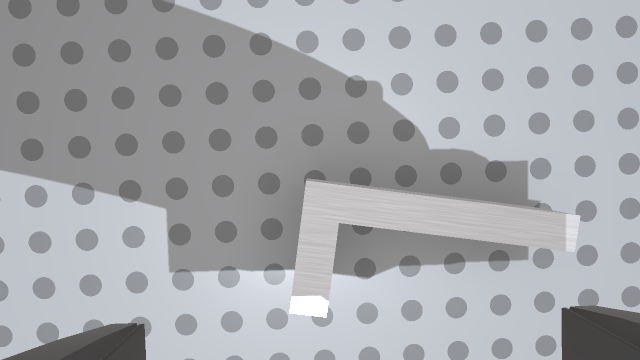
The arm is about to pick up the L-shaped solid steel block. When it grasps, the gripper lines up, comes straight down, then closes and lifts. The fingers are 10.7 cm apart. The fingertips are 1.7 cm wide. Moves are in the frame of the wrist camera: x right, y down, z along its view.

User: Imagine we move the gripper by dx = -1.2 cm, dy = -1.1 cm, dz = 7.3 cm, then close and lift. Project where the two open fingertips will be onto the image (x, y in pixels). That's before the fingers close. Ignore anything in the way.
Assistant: (199, 252) and (429, 244)

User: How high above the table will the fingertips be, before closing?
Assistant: 2.8 cm

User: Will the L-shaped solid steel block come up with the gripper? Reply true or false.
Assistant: false

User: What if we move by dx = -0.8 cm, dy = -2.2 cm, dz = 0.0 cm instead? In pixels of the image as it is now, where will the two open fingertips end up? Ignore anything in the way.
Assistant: (116, 268) and (531, 253)
